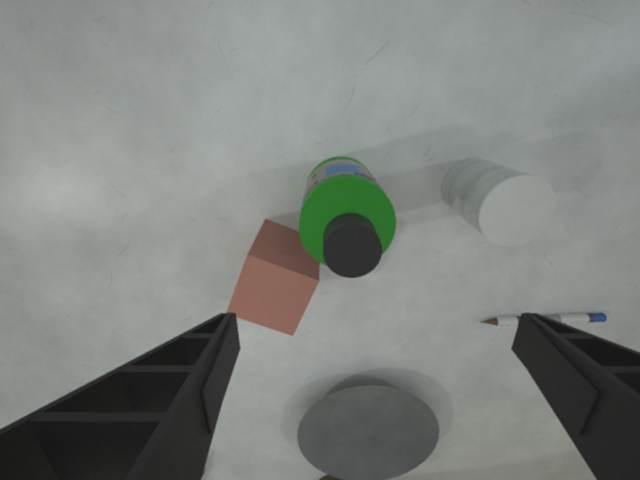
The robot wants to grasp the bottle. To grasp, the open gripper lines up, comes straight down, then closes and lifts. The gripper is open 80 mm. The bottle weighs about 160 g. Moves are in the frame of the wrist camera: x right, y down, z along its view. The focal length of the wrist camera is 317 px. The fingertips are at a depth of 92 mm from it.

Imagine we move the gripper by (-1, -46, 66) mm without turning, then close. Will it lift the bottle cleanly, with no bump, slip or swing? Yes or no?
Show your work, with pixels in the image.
Open fingertips: (270, 200) and (431, 199)
Their height above the table: 95 mm
Way in: clear.
The fingers overlap it by 16 mm from their tips.
They meet a corner or a slope.
That's too steep for friction to hold.
Answer: No
